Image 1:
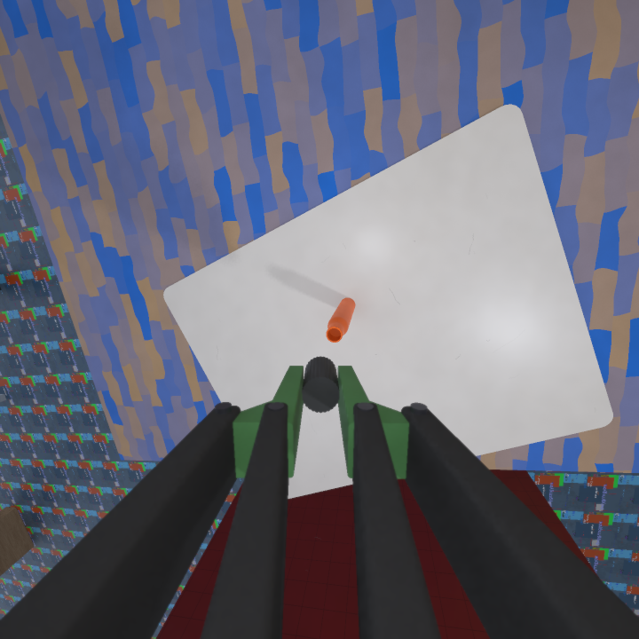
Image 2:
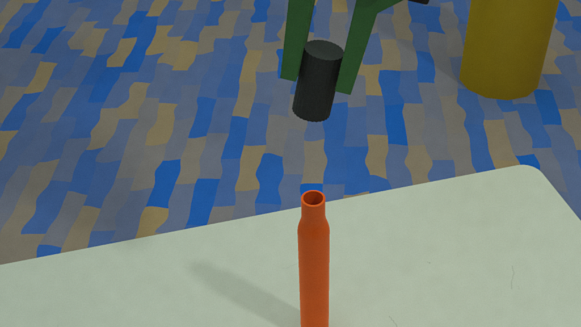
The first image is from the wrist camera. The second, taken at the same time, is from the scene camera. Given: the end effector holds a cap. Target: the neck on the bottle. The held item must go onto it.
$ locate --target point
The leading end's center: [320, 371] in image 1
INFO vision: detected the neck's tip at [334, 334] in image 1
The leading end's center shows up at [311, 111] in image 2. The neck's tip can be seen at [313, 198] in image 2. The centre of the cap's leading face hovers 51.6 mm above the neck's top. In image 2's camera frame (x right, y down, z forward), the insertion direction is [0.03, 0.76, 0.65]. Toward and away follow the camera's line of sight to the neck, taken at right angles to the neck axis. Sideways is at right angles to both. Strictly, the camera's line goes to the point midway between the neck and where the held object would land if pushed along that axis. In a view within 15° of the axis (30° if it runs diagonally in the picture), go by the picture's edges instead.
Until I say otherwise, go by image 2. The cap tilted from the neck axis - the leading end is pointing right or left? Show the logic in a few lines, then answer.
Leading end at [311, 111]
20 mm back along its center line: [320, 68]
If it were straight, that would be at [310, 68]
The difference has a component of 9.8 px right
At about 2.59 px/mm, that's 9.8 / 2.59 = 3.8 mm
Its back end leans asin(3.8 / 20) = 11° that way, so its leading end points left
=> left
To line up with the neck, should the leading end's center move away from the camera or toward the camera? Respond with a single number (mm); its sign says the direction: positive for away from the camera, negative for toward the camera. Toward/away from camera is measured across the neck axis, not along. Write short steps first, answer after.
Image 2: leading end at [311, 111], neck at [313, 198]
Image 1: leading end at [320, 371], neck at [334, 334]
Let g be the gap along the axis, d the offset away from image 2's camera, and s the offset to the right in image 2
s ≈ -0.4 mm
In image 2 it looks 35.2 mm out along the axis: 0.73 g + 0.69 d = 35.2
In image 1 it looks 19.5 mm out along the axis: 0.32 g - 0.79 d - 0.52 s = 19.5
Solving: g = 51.6 mm, d = -3.5 mm
=> 3.5
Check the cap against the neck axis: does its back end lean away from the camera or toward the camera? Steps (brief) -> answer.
If it were straight, the cap would be seen about 54° from end-on
It's seen about 57° from end-on
Its back end leans 57 - 54 = 3° away from the camera, so its leading end points toward the camera
=> away
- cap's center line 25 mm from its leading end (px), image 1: [320, 391]
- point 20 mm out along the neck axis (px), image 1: [329, 344]
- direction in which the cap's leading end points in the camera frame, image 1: [0.01, -0.18, 0.98]
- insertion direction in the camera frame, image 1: [0.19, -0.26, 0.95]
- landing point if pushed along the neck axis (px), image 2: [312, 203]
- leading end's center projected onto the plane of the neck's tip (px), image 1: [334, 339]
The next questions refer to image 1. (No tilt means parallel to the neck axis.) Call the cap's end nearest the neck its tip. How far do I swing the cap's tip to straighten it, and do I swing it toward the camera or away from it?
8°, toward the camera
